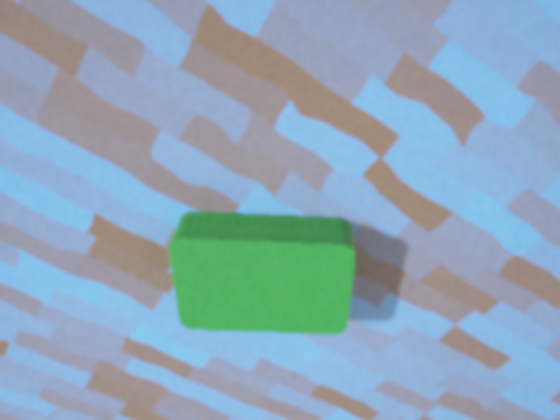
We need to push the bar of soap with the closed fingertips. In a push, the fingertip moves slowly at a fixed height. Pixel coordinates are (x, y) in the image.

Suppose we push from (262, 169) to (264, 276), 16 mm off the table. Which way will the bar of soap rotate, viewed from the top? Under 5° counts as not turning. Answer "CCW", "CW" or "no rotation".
no rotation

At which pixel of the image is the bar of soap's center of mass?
(265, 275)

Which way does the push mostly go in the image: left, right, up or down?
down
